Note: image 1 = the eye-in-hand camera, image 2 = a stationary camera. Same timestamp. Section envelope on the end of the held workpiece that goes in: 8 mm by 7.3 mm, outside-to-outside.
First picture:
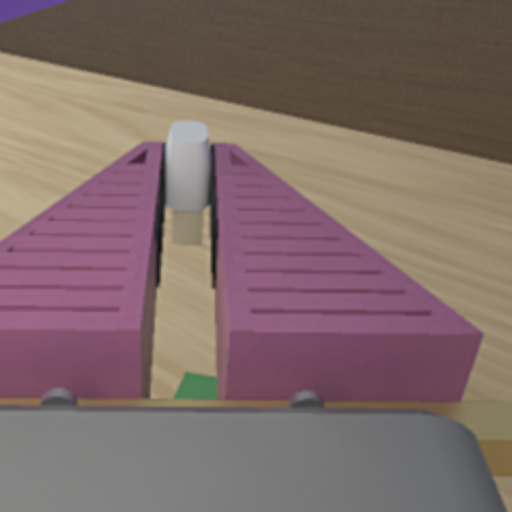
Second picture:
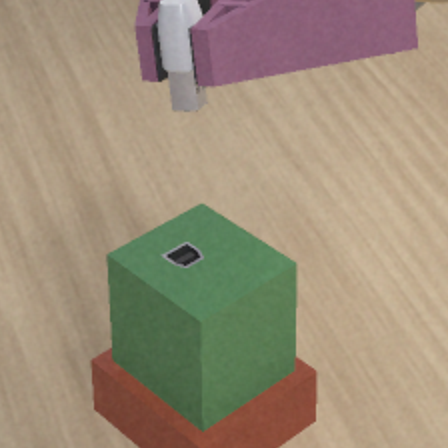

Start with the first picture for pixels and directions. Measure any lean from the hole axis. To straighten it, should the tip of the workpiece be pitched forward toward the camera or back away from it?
The tip should be pitched forward toward the camera.
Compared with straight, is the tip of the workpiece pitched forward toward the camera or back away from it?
The tip is pitched back away from the camera.
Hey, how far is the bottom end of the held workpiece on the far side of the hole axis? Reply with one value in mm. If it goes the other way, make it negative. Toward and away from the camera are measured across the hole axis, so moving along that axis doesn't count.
9.5
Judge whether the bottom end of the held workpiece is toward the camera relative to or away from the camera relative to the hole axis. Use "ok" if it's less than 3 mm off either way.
Away
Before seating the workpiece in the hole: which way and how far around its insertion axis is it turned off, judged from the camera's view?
counterclockwise 22°
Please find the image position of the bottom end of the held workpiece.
(186, 236)
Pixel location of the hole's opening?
(249, 432)
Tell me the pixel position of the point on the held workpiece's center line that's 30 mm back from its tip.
(188, 133)
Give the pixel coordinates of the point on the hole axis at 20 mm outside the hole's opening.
(240, 376)
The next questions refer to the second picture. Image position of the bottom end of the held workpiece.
(191, 106)
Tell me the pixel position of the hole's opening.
(184, 255)
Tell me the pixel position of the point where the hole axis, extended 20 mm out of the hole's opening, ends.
(183, 200)
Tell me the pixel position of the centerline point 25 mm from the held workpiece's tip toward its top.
(180, 19)
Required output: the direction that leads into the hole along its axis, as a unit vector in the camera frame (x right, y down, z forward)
[0.02, 0.89, 0.45]
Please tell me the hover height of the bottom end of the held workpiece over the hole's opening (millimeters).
59.1 mm
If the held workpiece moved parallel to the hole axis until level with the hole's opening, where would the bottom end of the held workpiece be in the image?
(194, 280)
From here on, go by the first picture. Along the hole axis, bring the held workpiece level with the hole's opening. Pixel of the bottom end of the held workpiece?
(219, 408)
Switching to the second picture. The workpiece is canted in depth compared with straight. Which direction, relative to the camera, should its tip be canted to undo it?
Away from the camera
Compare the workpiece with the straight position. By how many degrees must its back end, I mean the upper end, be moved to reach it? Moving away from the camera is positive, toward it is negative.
-10°
